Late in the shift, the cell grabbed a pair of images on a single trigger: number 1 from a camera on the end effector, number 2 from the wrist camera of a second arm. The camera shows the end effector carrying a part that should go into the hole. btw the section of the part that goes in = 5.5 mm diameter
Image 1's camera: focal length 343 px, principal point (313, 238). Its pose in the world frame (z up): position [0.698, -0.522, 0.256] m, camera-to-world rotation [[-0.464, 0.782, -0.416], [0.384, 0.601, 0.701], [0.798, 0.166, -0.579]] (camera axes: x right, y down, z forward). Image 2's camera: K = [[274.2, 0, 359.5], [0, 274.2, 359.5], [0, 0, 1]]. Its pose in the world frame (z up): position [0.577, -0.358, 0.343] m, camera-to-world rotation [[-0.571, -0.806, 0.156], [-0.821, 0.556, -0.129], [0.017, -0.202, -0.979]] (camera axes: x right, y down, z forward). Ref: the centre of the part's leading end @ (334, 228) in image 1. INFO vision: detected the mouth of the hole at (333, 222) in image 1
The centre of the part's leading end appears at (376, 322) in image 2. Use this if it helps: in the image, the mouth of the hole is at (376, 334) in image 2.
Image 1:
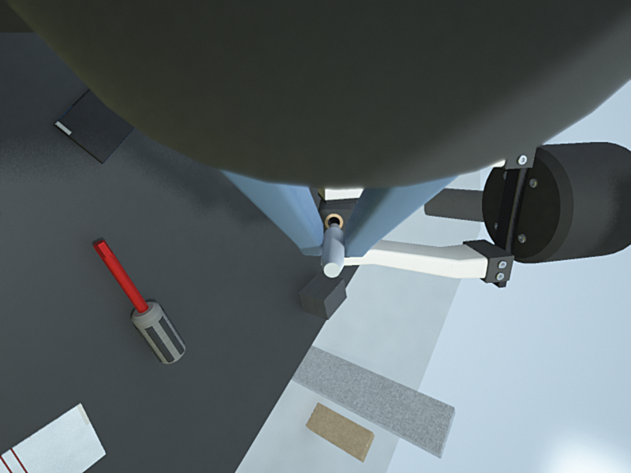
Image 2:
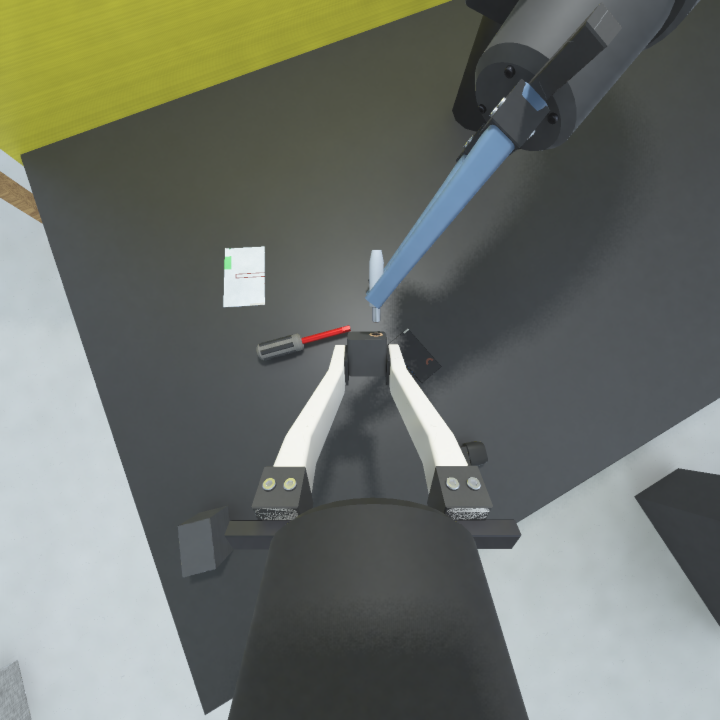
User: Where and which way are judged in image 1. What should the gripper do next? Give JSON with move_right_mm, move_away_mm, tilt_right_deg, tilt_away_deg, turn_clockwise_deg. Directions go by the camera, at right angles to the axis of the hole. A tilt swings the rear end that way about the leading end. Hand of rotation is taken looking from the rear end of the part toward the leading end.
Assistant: {"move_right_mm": -0.3, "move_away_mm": 0.0, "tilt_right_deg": 0, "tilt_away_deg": 0, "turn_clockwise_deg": 0}
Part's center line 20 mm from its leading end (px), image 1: (333, 243)
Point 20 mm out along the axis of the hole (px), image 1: (333, 236)
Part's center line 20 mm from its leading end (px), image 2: (376, 291)
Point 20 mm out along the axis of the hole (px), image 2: (376, 305)
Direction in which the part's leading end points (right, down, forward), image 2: [0.02, 0.93, 0.36]
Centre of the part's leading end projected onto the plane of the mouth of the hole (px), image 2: (376, 334)
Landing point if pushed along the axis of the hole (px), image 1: (334, 222)
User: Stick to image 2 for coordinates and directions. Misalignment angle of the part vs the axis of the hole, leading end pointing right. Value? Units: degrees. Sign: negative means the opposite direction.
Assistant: 0
